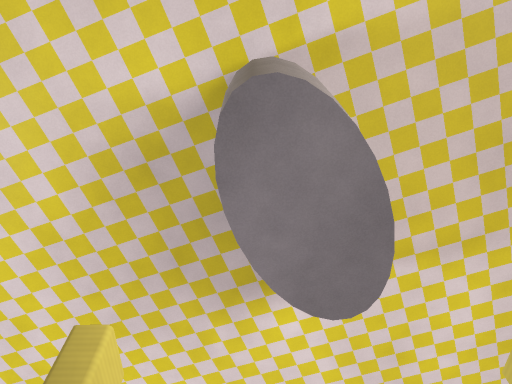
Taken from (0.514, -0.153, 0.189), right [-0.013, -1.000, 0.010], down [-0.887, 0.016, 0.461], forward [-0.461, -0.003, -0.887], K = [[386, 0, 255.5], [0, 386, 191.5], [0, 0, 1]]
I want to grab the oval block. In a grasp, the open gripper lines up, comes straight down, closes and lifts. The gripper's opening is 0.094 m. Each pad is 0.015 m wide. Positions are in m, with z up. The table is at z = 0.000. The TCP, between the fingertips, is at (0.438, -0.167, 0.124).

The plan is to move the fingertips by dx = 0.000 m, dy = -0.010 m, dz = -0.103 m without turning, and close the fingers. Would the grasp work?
Yes.

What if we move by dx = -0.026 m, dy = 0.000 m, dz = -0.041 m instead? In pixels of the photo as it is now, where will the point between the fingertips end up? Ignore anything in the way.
(295, 307)
